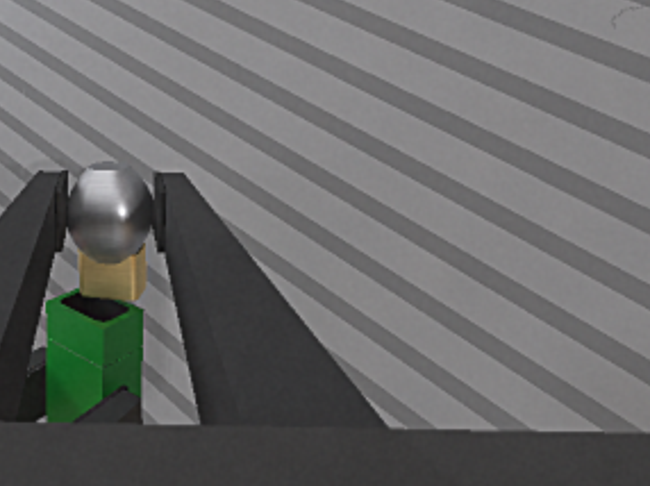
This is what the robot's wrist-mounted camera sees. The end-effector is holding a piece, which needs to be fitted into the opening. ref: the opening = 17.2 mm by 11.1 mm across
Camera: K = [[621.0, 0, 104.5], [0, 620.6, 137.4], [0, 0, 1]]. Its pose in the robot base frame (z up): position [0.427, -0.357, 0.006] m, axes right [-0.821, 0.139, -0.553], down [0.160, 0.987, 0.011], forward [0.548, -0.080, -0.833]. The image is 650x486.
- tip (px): (113, 291)
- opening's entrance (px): (94, 305)
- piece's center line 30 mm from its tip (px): (108, 178)
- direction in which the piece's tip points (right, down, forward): [0.04, 0.98, 0.18]
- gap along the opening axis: 0.0031 m
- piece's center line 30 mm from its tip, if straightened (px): (114, 179)

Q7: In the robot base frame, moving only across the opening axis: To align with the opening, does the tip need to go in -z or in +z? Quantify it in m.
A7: +z, 0.0041 m

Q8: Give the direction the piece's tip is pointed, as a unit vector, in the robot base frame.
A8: [0.22, 0.96, -0.16]

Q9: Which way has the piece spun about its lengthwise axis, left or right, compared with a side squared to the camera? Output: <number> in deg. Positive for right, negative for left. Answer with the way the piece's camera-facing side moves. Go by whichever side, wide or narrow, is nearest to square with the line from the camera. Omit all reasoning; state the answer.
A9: -19

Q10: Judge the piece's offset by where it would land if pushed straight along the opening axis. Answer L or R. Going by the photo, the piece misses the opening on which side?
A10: R

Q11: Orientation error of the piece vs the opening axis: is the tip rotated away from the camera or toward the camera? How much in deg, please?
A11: toward, 1 degree

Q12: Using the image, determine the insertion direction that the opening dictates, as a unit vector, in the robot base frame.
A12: [0.27, 0.95, -0.15]

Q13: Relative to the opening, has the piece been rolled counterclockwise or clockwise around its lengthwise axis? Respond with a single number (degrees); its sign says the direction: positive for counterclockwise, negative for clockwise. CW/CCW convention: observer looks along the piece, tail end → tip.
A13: +26

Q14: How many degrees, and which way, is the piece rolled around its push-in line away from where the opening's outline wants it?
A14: 26° counterclockwise.

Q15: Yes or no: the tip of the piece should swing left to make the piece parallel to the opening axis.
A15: yes

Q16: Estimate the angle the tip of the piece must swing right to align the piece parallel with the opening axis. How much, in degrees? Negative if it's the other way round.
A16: -3

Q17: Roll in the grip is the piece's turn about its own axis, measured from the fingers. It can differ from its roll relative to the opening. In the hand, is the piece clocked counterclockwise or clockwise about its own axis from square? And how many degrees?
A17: clockwise, 18 degrees
